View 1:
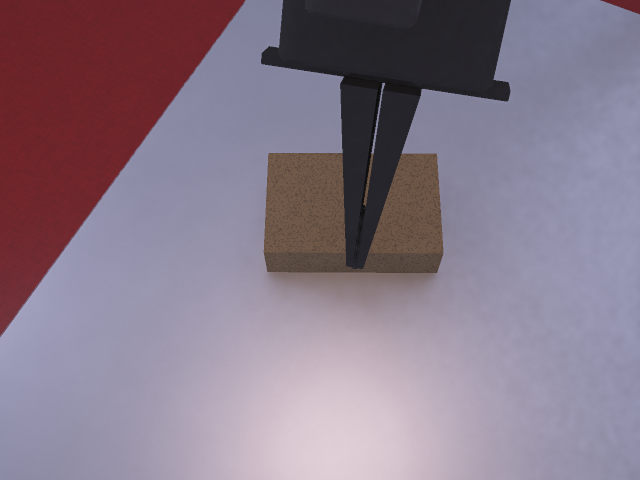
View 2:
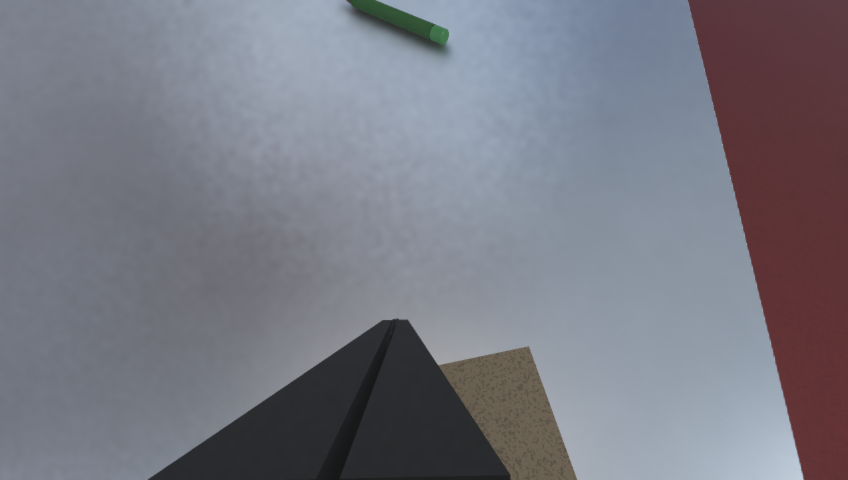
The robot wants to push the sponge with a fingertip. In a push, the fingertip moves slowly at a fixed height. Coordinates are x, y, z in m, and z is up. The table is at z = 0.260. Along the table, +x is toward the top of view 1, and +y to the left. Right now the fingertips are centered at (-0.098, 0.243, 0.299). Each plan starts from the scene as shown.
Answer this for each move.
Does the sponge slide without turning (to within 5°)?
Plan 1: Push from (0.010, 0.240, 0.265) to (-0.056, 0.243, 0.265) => Yes
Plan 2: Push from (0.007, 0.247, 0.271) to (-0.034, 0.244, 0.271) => Yes
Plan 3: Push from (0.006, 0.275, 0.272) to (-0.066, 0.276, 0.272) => No
